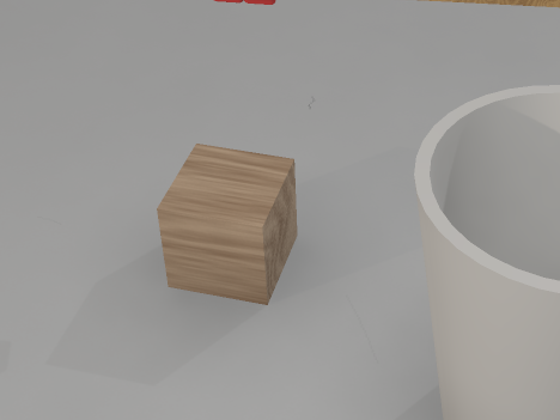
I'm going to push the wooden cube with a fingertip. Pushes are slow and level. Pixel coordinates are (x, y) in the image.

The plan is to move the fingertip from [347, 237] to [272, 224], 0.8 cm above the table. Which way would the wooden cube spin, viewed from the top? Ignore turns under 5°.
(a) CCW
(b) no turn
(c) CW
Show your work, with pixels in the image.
In the image, it goes mostly left.
The center of mass is at [231, 222]. Projected to the push's height, it's at [233, 242].
The push's line passes above the center of mass.
Pushing left, above the center of mass, turns it counterclockwise.
Answer: a
